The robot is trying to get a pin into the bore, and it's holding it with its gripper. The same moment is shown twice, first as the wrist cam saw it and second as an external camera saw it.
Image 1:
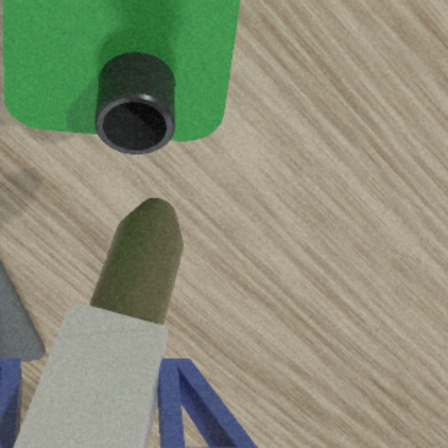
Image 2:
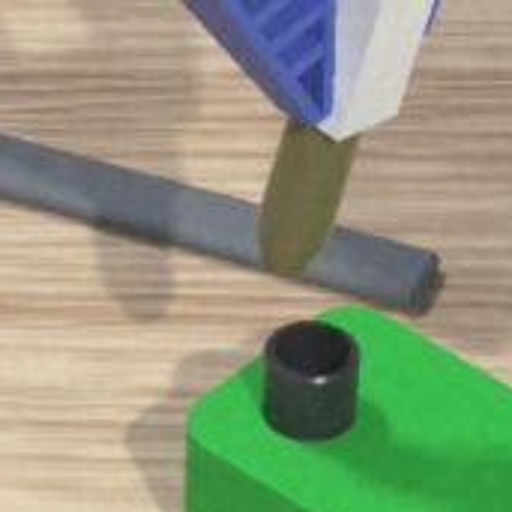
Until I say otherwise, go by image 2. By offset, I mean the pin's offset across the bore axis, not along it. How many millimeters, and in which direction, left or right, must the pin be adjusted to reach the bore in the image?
4.3 mm, right
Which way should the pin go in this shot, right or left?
It should go right.
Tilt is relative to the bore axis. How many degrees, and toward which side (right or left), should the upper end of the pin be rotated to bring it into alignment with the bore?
12° to the left
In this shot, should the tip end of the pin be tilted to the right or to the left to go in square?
It should be tilted to the right.
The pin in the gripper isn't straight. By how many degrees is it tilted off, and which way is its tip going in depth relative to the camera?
5°, tip toward the camera
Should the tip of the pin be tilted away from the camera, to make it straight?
Yes
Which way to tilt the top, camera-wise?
Toward the camera.
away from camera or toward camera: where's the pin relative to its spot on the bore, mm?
toward camera, 1.3 mm
